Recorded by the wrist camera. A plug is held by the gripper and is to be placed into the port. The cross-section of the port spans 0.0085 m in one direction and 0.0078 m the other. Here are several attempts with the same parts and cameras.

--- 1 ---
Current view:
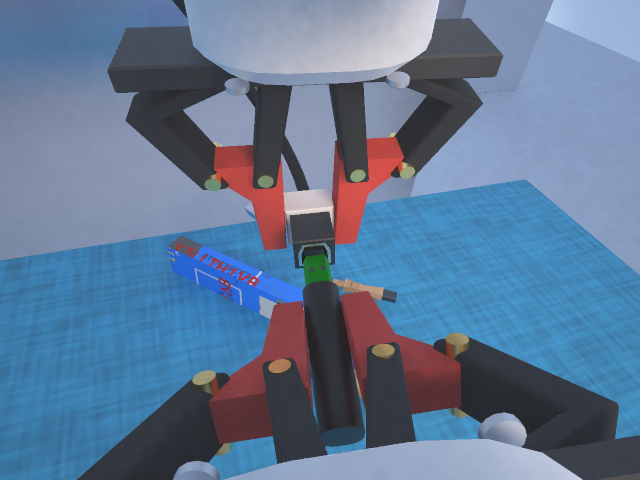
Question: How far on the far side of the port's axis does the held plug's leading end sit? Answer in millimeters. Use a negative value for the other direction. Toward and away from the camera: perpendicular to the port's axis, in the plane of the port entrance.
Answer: 0.1

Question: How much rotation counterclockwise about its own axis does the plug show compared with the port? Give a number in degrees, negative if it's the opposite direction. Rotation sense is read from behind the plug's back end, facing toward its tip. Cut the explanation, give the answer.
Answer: 0

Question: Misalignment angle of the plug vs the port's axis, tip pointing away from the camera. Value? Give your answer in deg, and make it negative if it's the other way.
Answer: 0

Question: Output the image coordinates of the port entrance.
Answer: (314, 254)

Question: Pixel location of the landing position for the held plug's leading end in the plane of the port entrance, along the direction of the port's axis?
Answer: (314, 254)

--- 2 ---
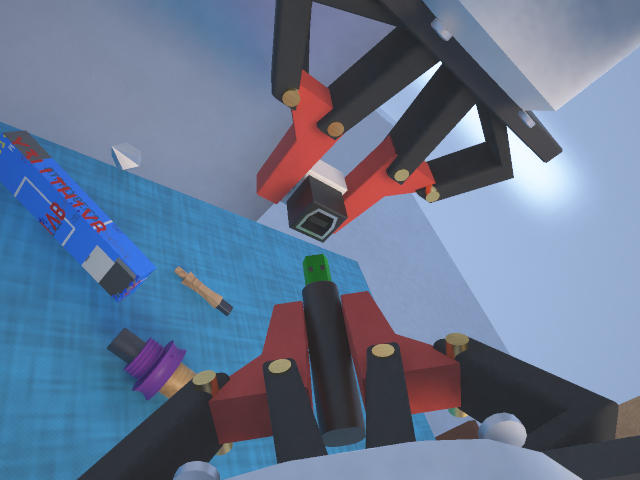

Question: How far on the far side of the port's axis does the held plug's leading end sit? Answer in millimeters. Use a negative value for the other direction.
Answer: 11.2

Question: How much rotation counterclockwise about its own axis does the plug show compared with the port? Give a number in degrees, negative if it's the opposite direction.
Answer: 41

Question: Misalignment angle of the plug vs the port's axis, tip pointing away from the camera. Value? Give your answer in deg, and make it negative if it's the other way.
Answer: -1

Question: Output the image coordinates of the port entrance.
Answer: (318, 223)

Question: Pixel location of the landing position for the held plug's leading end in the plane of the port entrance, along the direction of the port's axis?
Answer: (313, 249)

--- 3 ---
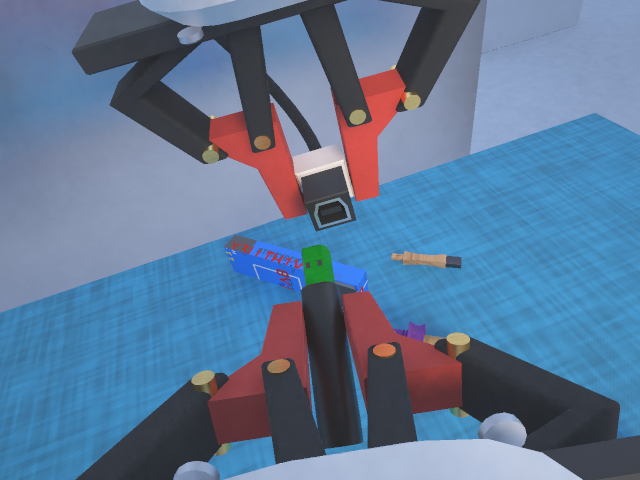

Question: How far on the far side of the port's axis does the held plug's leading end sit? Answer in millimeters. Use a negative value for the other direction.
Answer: 6.6

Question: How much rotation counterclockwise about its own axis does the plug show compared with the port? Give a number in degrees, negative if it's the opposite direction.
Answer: 2

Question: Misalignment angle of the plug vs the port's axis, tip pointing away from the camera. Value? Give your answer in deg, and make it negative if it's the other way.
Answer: -22

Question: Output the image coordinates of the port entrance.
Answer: (331, 212)

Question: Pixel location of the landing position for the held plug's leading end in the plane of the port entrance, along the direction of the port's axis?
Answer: (311, 232)

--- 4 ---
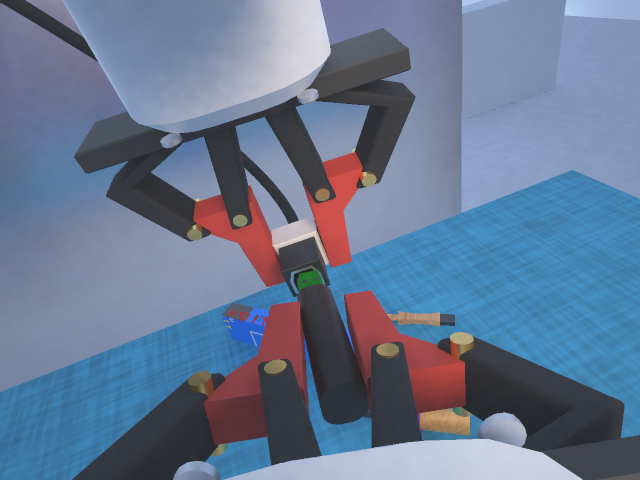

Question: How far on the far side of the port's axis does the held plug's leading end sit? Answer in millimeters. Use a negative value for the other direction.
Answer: -1.3

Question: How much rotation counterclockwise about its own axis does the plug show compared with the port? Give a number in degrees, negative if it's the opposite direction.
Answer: -12

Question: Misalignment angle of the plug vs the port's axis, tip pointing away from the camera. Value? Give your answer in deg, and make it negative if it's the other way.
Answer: 12

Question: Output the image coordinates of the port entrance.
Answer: (306, 279)

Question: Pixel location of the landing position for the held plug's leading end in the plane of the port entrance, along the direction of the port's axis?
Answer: (308, 275)

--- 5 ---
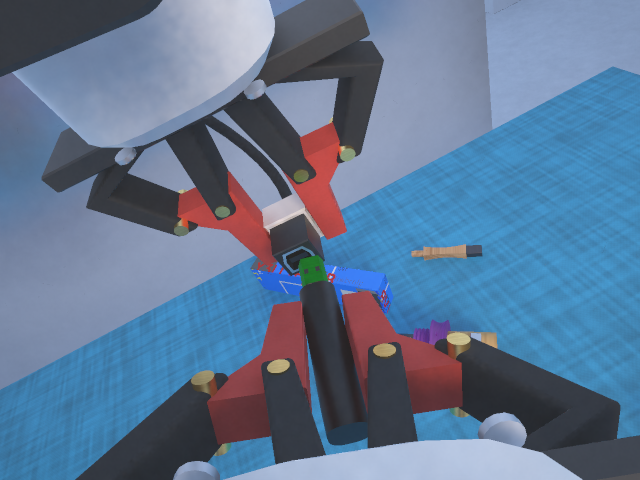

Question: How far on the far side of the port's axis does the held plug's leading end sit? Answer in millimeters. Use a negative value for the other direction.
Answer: -2.9

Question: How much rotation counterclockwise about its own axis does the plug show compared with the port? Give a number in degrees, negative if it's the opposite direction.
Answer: -17

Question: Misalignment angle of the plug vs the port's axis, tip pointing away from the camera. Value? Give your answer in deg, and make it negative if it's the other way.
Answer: 1

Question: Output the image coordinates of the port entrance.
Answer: (299, 259)

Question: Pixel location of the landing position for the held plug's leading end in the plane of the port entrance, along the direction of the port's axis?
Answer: (308, 251)
